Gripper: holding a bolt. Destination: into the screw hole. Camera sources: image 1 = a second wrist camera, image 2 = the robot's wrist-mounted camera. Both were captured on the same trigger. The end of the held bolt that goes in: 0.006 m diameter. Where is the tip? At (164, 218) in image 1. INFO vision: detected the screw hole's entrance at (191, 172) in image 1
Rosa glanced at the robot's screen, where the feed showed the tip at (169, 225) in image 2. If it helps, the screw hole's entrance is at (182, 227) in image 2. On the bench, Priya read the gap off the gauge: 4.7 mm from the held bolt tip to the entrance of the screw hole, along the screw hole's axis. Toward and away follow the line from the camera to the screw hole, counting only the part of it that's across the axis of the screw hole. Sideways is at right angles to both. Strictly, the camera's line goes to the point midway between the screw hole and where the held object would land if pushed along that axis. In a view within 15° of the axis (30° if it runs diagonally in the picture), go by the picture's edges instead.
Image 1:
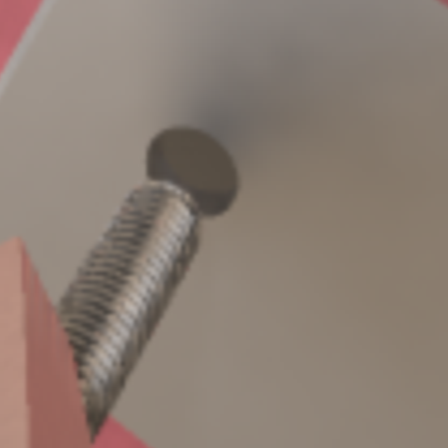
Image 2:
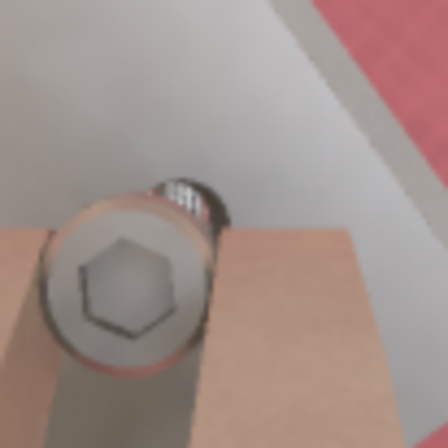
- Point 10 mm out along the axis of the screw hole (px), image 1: (144, 256)
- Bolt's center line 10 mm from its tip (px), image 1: (112, 306)
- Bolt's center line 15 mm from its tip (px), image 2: (151, 253)
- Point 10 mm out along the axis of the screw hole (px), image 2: (169, 244)
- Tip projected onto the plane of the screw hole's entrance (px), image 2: (175, 218)
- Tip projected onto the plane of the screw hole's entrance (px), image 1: (185, 180)

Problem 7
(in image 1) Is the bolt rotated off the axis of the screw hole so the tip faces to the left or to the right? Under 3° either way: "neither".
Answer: neither

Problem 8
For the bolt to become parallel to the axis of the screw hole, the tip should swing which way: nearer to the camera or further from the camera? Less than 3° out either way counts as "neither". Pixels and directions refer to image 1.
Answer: neither

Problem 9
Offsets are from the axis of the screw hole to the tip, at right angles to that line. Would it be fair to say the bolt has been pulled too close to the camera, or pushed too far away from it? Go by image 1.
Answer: pushed

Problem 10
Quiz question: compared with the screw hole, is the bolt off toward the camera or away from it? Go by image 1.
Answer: Away from it
